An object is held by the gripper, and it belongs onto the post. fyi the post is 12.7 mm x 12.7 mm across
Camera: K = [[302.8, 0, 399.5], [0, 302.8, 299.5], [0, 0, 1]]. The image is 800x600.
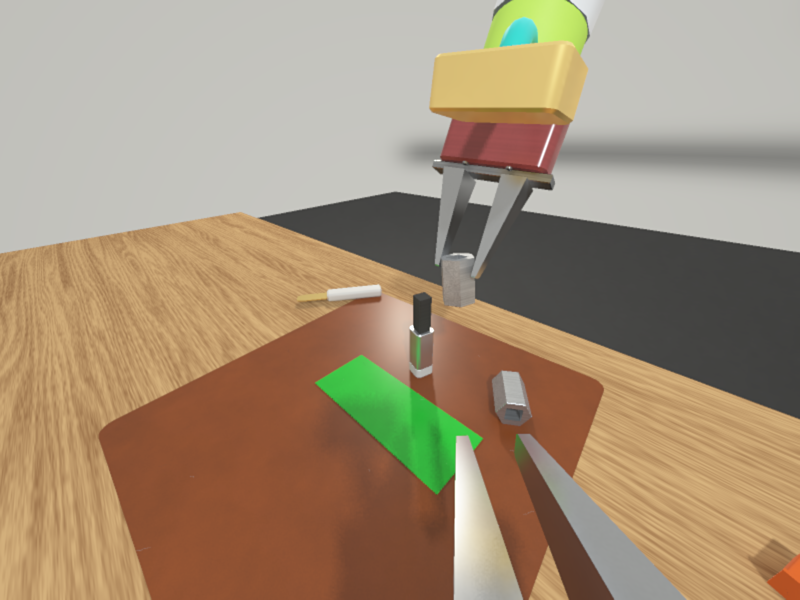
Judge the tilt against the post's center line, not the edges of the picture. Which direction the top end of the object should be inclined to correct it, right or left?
It should be inclined to the right.

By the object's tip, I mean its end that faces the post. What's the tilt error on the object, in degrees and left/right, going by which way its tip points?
5.9° right

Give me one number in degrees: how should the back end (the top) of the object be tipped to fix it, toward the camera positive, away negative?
+8.0°

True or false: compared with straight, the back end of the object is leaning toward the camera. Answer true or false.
false

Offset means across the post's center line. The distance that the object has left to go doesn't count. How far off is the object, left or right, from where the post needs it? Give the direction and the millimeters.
31 mm right

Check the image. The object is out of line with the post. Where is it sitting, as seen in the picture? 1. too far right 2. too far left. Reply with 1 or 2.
1

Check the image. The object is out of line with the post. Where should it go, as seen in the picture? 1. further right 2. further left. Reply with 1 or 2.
2

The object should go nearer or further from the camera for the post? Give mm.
Further, 12 mm.

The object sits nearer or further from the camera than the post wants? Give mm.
Nearer, 12 mm.
